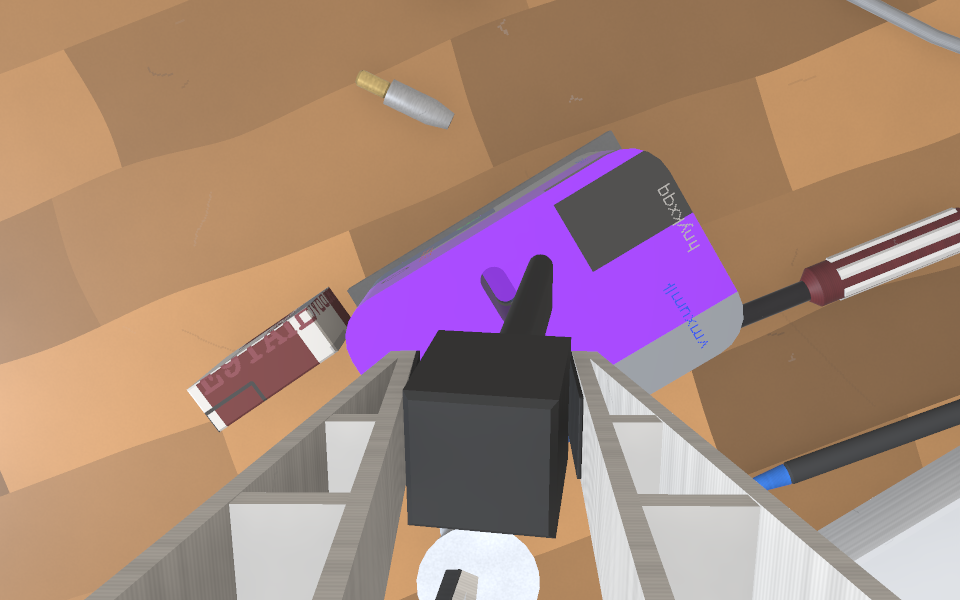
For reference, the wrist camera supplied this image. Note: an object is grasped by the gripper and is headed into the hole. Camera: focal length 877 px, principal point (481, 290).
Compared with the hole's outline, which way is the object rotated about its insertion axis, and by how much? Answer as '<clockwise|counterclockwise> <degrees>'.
clockwise 31.4

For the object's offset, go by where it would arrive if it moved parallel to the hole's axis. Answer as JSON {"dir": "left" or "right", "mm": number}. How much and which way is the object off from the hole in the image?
{"dir": "right", "mm": 7}

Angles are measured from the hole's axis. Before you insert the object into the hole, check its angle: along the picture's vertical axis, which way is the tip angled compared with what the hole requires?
Up

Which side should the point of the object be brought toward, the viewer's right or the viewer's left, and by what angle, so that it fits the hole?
The viewer's left, 11.0°

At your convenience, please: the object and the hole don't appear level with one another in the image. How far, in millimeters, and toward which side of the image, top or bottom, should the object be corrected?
Toward the bottom, 7 mm
